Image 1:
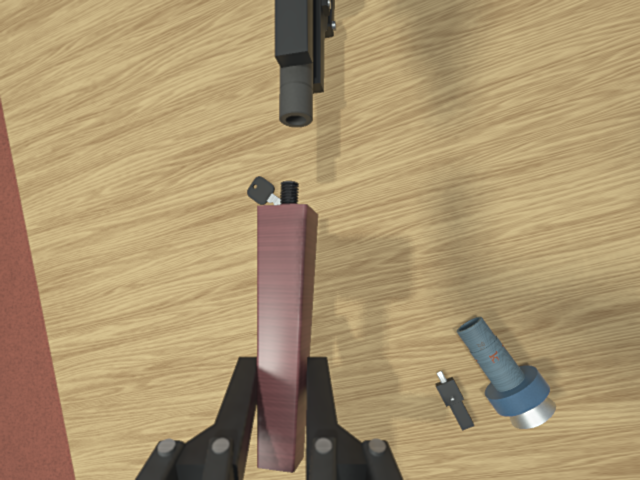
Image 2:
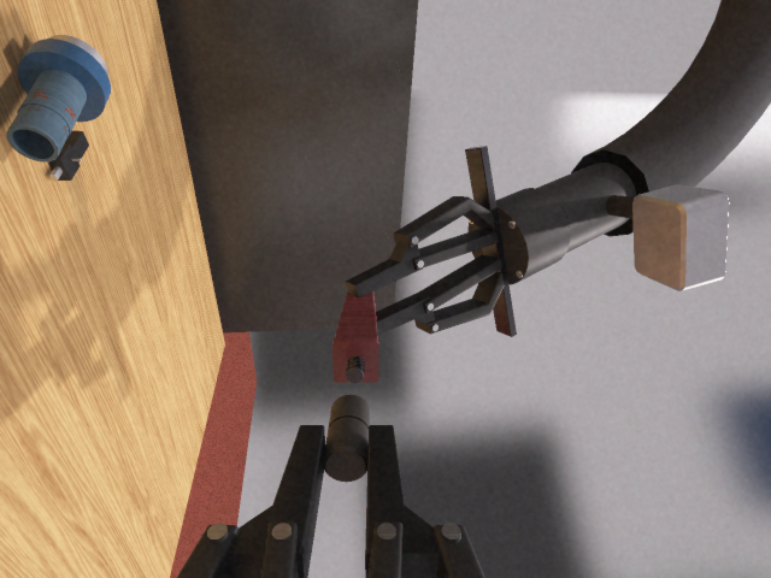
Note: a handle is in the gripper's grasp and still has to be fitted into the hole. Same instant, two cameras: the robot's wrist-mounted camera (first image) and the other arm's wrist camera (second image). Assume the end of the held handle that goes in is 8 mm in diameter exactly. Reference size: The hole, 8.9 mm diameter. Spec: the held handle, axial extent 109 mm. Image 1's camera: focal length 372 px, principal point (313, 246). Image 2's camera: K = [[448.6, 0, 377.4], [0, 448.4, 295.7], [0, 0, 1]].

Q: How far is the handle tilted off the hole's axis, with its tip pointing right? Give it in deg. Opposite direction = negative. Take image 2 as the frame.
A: 0
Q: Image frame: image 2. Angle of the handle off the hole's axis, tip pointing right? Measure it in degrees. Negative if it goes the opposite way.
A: 0
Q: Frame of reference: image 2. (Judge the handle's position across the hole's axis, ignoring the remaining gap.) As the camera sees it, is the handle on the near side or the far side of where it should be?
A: the far side
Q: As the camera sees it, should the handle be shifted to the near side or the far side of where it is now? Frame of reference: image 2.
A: the near side
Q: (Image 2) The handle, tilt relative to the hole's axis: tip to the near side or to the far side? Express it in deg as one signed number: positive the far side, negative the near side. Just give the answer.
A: -1
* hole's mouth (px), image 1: (295, 120)
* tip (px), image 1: (289, 183)
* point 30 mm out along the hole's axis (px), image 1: (295, 188)
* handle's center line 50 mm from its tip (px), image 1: (286, 304)
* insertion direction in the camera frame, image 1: [0.00, -0.99, 0.14]
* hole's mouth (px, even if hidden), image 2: (350, 410)
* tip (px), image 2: (354, 375)
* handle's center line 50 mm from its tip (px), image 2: (358, 327)
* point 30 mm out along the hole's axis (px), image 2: (354, 368)
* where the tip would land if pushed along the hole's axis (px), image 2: (351, 415)
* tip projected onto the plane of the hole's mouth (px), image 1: (290, 120)
